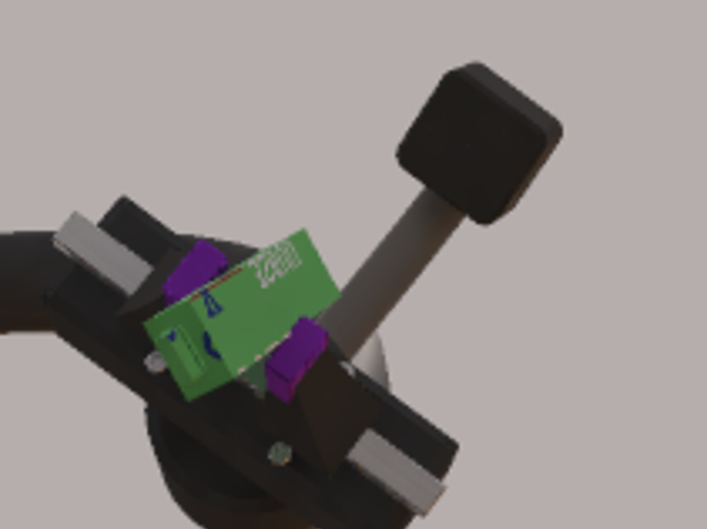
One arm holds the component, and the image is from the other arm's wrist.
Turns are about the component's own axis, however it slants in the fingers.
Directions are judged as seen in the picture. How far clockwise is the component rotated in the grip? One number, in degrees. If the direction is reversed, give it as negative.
27
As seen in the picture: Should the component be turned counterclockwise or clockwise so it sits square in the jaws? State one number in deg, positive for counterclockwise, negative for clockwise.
27
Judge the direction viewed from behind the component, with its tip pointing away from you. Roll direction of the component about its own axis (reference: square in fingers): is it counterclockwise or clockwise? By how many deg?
Counterclockwise, 27 degrees
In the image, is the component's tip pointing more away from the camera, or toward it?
Toward
